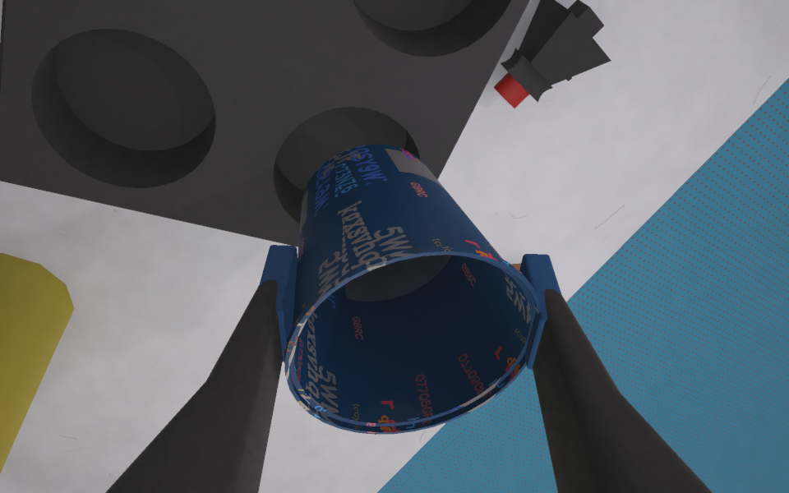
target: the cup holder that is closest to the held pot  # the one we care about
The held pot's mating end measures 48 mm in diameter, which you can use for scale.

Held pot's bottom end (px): (370, 204)
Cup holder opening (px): (348, 176)
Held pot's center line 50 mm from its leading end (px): (401, 301)
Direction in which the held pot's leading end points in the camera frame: [-0.21, -0.61, 0.76]
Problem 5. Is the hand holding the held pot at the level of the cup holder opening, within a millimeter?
No
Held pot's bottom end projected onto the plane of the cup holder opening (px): (362, 178)
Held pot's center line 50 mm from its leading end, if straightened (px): (396, 299)
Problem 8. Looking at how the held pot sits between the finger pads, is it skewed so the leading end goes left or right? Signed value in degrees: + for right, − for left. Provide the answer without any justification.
-12
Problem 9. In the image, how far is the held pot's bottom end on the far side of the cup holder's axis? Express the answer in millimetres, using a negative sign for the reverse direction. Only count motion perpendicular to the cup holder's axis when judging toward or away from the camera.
2.3
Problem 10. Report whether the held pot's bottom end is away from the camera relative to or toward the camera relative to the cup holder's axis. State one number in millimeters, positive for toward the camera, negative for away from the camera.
-2.3
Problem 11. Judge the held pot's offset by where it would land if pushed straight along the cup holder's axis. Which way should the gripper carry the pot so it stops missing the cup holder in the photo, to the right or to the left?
It should carry it to the left.
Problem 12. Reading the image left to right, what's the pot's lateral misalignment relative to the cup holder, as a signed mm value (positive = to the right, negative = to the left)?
+5.0 mm
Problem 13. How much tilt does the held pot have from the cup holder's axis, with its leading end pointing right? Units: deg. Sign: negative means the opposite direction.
-1
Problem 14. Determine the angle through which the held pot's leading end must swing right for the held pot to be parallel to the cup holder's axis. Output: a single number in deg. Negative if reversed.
1
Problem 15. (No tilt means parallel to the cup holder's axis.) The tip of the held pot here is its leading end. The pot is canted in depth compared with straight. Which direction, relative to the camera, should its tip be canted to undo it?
Away from the camera
